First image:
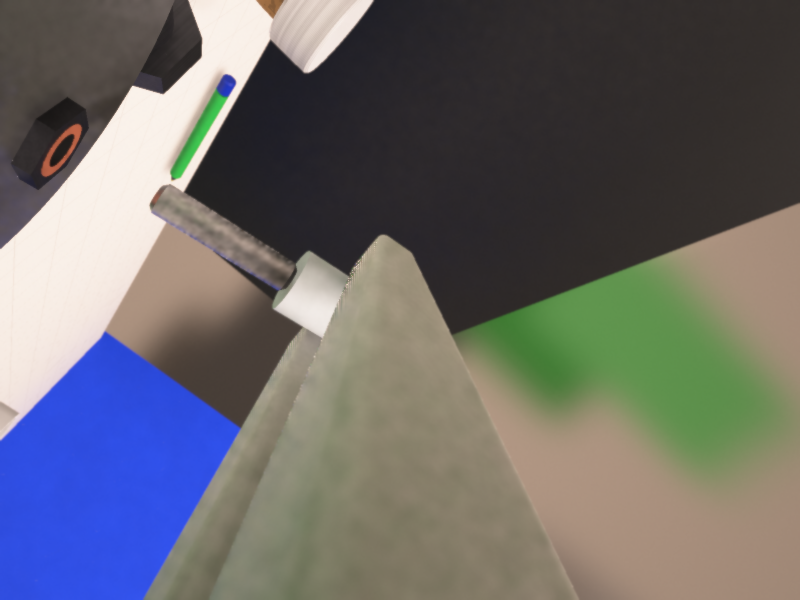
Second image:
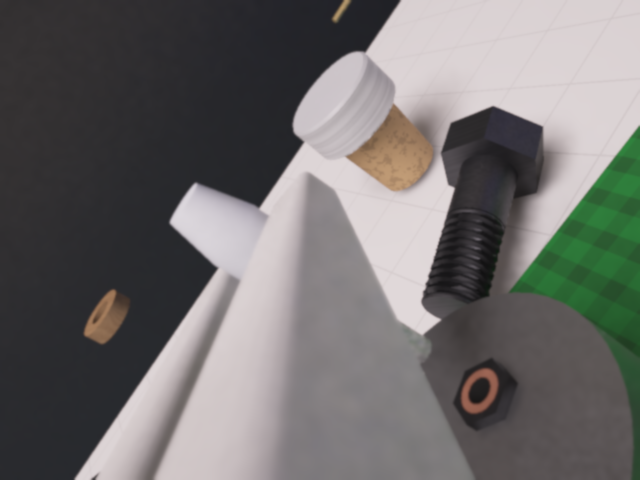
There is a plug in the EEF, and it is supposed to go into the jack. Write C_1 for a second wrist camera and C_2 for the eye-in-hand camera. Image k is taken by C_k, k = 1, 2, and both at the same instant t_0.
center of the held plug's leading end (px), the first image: [156, 195]
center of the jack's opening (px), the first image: [61, 150]
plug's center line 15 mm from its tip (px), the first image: [270, 266]
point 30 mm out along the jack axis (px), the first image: [301, 297]
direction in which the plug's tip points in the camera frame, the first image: [-0.79, -0.52, -0.33]
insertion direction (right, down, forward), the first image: [-0.79, -0.52, -0.33]
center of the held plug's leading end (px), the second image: [424, 353]
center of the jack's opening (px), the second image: [479, 390]
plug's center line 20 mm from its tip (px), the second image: [308, 281]
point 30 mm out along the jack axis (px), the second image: [310, 285]
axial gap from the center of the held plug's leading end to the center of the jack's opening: 9.8 mm
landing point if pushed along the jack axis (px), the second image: [474, 384]
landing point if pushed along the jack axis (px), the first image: [70, 142]
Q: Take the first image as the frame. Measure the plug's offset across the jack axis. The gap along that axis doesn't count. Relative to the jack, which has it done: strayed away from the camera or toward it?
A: away
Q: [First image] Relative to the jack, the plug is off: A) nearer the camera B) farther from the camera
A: B
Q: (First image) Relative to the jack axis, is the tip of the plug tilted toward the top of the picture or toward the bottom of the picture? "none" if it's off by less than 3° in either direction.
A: none
